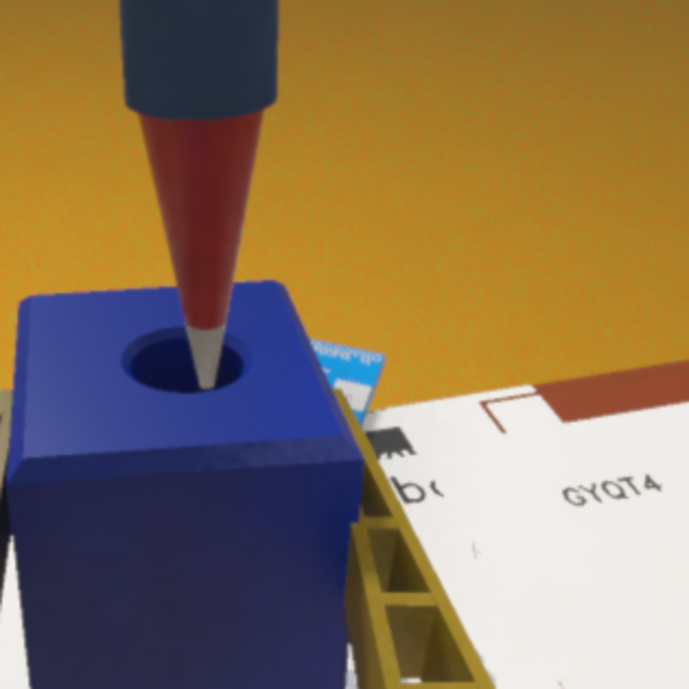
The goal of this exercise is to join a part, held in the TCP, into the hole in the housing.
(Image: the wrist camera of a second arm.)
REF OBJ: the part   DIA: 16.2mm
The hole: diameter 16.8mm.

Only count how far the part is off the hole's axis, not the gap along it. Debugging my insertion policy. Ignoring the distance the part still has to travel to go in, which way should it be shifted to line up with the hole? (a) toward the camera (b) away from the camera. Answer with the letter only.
b
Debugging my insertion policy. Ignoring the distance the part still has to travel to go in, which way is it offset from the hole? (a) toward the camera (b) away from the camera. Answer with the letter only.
a
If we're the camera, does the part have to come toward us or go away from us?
away from us
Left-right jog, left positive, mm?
2.7 mm
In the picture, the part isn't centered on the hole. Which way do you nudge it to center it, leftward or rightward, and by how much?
Leftward, 2.7 mm
